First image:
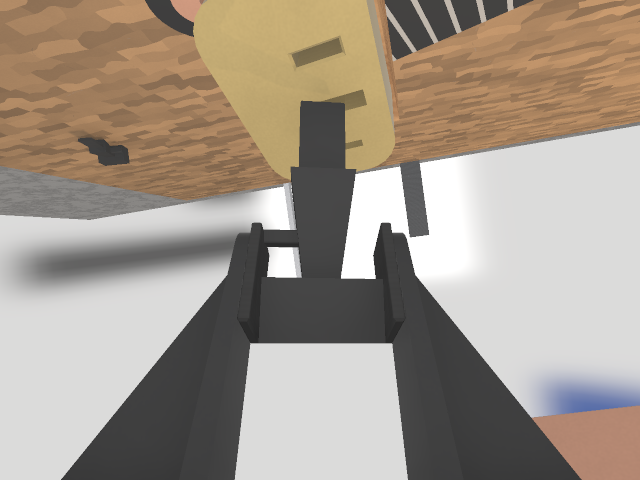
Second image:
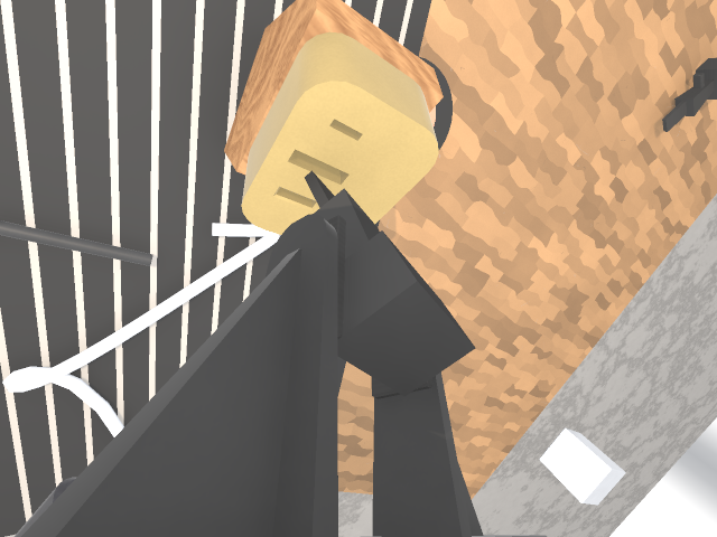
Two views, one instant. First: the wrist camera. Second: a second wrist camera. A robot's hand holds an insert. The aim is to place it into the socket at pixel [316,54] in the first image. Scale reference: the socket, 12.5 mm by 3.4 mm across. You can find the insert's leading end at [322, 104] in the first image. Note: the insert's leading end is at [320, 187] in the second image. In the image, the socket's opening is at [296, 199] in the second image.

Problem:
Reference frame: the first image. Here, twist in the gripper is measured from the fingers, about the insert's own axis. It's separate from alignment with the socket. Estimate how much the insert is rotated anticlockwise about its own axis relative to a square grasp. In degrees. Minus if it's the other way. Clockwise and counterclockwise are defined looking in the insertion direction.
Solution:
-4
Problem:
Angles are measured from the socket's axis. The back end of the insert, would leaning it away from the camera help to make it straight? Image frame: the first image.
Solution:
No
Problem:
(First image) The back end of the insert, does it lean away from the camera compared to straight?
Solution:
Yes
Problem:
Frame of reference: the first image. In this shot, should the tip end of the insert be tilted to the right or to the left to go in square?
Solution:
It should be tilted to the right.
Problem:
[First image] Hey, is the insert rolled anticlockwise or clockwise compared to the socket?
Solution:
clockwise
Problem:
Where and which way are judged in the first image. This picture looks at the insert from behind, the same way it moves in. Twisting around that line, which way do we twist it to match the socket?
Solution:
Counterclockwise.
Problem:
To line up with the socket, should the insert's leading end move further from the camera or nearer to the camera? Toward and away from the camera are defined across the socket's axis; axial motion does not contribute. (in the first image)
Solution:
nearer
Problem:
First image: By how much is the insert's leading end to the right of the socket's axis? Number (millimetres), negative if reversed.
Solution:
3.3
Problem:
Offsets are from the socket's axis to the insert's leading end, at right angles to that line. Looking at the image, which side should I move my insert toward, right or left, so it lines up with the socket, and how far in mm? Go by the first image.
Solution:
Left, 3.3 mm
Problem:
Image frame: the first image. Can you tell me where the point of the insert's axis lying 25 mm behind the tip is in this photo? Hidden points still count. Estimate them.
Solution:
[321, 192]
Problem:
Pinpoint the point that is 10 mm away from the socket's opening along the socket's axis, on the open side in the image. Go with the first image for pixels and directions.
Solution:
[312, 77]
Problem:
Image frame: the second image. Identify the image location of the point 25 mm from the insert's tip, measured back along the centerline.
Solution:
[346, 233]
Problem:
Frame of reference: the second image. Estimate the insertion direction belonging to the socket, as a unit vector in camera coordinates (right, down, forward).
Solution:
[-0.07, -0.84, 0.53]
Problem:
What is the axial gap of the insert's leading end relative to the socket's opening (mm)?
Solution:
3.5 mm
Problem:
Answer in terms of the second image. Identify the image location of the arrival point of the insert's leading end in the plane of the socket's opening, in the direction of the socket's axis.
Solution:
[320, 178]
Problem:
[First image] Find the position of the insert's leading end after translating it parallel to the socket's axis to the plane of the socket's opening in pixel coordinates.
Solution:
[323, 97]
